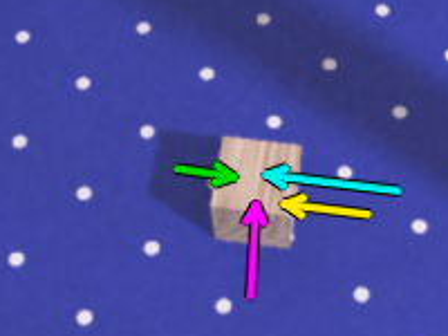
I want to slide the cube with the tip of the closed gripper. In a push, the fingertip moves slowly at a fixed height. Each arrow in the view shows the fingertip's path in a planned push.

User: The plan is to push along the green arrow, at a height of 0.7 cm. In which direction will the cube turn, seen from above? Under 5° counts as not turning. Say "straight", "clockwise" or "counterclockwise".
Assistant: clockwise
